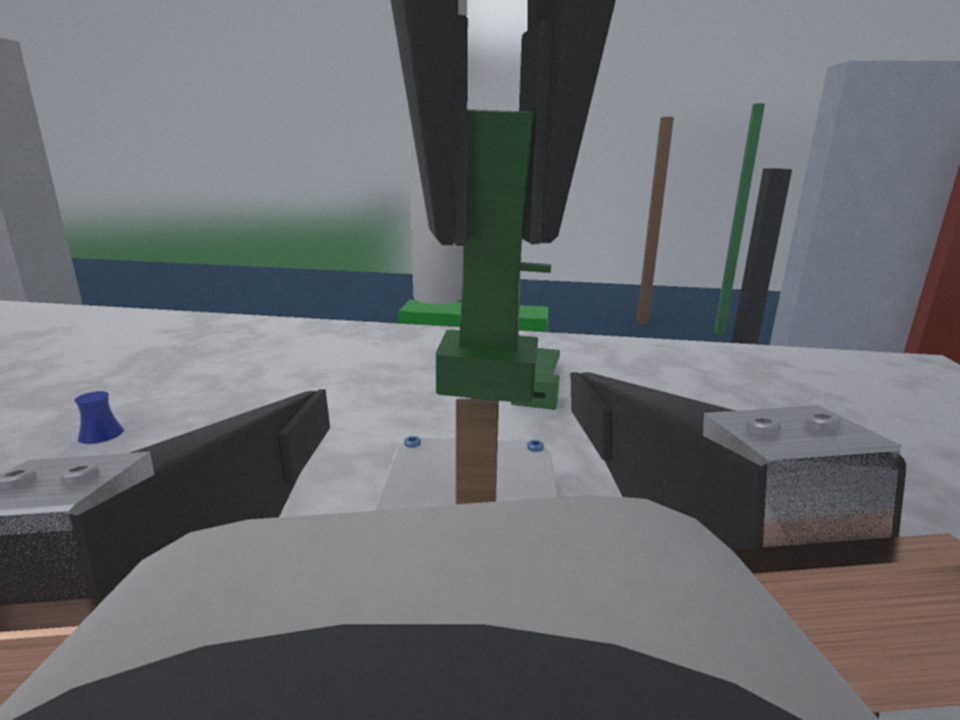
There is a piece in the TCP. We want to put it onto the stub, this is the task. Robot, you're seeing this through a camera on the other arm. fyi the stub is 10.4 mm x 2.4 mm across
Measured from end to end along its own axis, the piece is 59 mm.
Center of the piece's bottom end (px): (486, 384)
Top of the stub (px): (477, 400)
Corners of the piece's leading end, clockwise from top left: (446, 367), (535, 375), (532, 404), (434, 395)
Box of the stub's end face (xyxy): [455, 398, 499, 403]
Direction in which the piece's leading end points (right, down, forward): [-0.03, 0.89, 0.45]
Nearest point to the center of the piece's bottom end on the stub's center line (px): (477, 382)
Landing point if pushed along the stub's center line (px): (486, 403)

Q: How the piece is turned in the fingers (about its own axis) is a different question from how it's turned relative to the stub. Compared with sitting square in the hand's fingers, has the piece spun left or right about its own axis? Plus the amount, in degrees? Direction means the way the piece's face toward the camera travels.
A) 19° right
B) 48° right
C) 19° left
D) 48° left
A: C

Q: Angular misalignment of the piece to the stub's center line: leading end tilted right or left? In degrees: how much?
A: Left, 1°

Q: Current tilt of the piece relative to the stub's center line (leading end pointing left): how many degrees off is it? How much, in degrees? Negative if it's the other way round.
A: 1

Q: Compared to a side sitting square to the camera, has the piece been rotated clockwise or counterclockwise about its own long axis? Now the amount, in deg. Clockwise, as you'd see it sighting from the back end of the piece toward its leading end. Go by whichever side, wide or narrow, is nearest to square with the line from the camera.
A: Clockwise, 6°

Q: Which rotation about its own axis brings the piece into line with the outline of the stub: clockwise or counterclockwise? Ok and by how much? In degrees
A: Counterclockwise, 5°

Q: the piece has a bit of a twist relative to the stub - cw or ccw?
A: cw

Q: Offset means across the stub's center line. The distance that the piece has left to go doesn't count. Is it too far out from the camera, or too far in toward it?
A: Too far in toward the camera, 1 mm.

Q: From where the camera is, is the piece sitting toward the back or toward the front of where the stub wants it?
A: front

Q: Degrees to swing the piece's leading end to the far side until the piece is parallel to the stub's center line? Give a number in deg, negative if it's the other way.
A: -6
